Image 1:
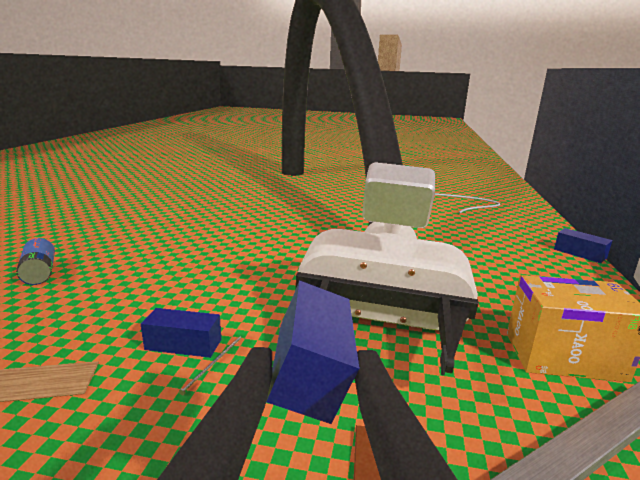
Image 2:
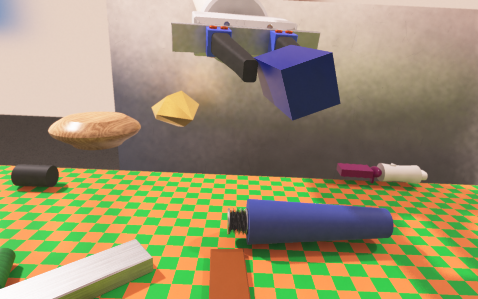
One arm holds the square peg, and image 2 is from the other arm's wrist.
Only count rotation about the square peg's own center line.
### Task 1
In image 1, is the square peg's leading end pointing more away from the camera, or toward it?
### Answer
away
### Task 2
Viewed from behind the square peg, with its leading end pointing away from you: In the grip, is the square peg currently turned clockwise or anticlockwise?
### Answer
clockwise
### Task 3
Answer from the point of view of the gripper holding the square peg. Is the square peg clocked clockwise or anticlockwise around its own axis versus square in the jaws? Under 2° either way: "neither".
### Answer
clockwise
